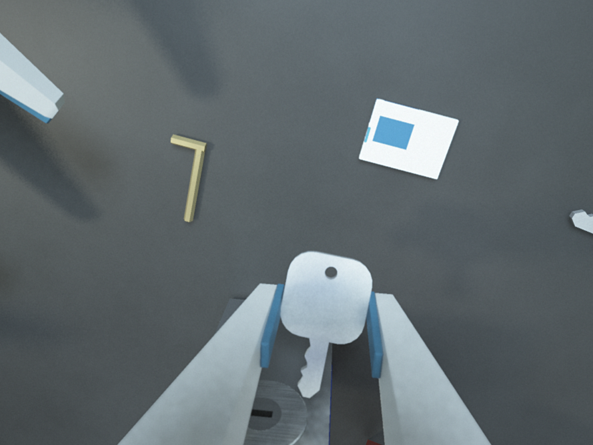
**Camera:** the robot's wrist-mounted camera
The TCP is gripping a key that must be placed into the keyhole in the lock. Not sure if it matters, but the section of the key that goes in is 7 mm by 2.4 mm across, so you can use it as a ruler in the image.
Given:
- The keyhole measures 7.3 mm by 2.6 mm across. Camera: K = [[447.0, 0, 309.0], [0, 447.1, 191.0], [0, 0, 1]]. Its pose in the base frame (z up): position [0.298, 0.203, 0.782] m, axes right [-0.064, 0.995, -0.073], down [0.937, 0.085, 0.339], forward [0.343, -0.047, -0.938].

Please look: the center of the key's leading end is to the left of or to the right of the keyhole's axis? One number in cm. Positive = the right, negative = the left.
1.40
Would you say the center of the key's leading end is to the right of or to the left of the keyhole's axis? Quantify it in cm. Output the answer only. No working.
1.40 cm right
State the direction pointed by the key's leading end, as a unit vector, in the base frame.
[0.93, -0.11, 0.35]
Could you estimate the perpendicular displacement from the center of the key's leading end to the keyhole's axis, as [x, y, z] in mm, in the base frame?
[0.2, -14.1, 0.2]
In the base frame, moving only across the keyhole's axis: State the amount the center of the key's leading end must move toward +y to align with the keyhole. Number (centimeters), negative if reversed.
-1.41
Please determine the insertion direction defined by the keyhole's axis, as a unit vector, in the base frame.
[1.00, 0.01, 0.00]
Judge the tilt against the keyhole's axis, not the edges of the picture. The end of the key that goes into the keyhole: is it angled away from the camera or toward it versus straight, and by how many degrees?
Toward the camera, 20°
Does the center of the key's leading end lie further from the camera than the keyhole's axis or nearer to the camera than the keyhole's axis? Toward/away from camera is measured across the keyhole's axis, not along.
Nearer
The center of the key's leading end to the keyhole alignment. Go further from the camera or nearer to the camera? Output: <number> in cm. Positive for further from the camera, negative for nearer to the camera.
0.12
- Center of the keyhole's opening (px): (261, 413)
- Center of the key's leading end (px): (306, 395)
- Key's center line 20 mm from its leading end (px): (319, 332)
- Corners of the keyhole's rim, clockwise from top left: (250, 409), (273, 411), (271, 417), (249, 415)
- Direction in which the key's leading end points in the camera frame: [-0.20, 0.98, -0.01]
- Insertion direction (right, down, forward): [-0.05, 0.94, 0.34]
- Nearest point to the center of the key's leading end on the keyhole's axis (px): (261, 391)
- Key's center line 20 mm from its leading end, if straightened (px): (309, 342)
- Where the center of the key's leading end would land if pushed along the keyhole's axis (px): (305, 417)
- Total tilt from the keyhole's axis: 22°
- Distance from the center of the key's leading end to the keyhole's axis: 1.41 cm
